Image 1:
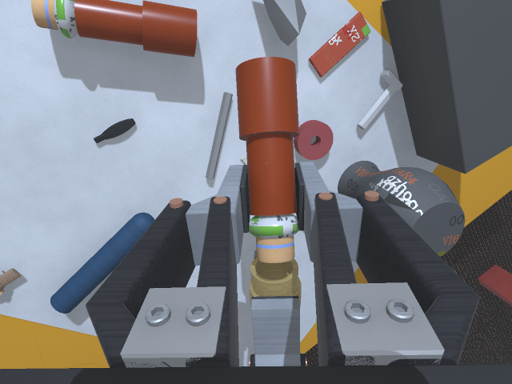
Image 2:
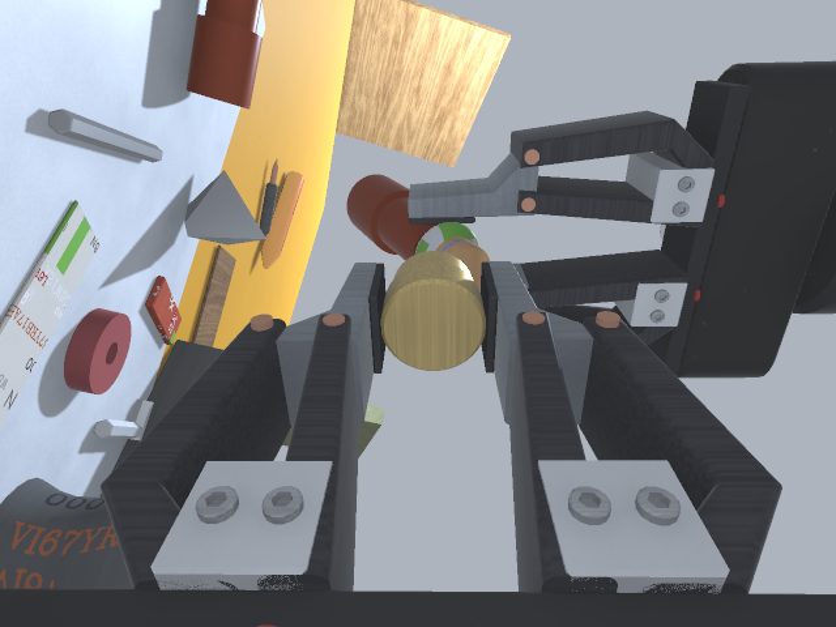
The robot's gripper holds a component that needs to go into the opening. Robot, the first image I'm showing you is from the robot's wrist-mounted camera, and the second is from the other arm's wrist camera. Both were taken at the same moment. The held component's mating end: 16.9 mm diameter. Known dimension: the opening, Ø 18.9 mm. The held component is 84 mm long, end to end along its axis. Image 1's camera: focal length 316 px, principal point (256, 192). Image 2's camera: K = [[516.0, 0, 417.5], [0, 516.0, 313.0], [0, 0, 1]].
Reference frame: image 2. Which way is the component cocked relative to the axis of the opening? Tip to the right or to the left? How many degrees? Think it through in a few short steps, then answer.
Tip at (469, 272)
50 mm back along its center line: (405, 226)
If it were straight, that would be at (461, 223)
The difference has a component of 54.8 px to the left
At about 2.5 px/mm, that's 54.8 / 2.5 = 21.9 mm
Its back end leans asin(21.9 / 50) = 26° that way, so its tip points to the right
So: right, 26°

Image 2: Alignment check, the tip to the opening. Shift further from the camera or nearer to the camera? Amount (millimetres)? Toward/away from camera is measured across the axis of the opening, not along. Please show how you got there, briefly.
Image 2: tip at (469, 272), opening at (432, 289)
Image 1: tip at (275, 258), opening at (274, 266)
Let g be the gap along the axis, d the offset away from image 2's camera, and s the offset to the right in image 2
s ≈ 11.5 mm
In image 2 it looks 5.2 mm out along the axis: 0.42 g - 0.9 d + 0.08 s = 5.2
In image 1 it looks 3.4 mm out along the axis: 0.76 g - 0.06 d - 0.64 s = 3.4
Solving: g = 14.3 mm, d = 1.9 mm
So: nearer, 1.9 mm

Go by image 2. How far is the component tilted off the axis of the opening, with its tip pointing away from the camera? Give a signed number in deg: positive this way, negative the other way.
4
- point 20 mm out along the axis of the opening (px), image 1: (272, 233)
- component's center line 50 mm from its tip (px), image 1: (269, 146)
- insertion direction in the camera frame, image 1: [0.06, 0.89, 0.45]
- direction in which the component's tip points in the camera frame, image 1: [0.06, 1.00, 0.01]
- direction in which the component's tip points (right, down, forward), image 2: [0.42, 0.43, -0.80]
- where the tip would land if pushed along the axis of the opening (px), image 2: (472, 291)
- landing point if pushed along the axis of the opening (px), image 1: (276, 283)

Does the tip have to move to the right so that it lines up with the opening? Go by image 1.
no

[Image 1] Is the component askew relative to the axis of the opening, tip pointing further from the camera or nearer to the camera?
nearer

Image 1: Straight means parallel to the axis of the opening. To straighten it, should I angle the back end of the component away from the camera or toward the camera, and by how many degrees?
Toward the camera, 26 degrees
